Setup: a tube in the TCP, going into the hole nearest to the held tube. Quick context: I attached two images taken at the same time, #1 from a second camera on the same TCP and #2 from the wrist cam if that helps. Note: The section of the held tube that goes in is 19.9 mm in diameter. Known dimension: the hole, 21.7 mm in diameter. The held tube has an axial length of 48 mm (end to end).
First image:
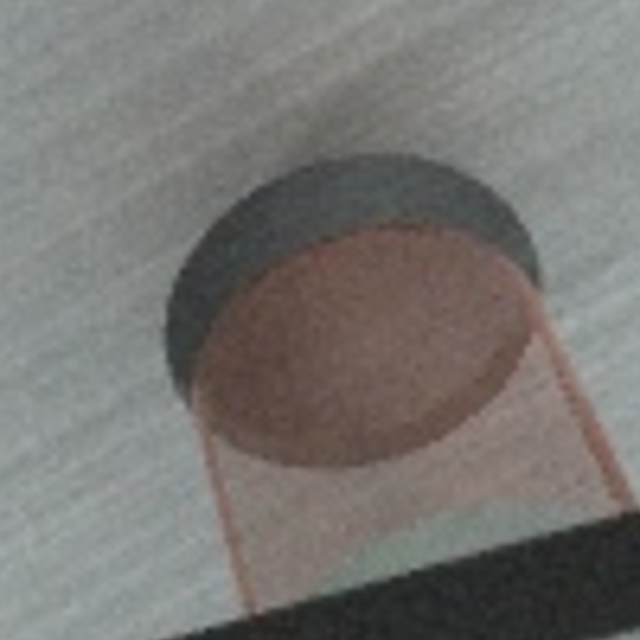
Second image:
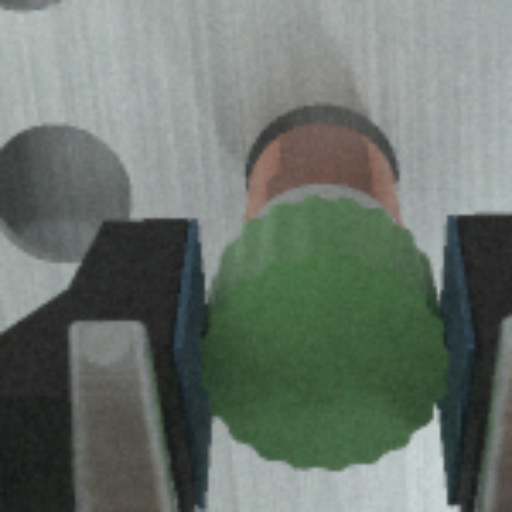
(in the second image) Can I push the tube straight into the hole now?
Yes. It's lined up and straight, so slide it straight in.
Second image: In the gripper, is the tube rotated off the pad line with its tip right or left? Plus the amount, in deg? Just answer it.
0°
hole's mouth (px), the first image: [355, 319]
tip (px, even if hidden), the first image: [371, 368]
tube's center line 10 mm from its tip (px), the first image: [412, 484]
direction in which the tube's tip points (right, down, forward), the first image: [-0.28, -0.71, 0.65]
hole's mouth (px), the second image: [322, 177]
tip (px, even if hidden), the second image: [322, 190]
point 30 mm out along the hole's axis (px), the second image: [323, 269]
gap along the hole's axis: 4.6 mm
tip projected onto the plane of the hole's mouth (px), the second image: [321, 178]
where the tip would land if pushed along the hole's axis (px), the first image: [354, 320]
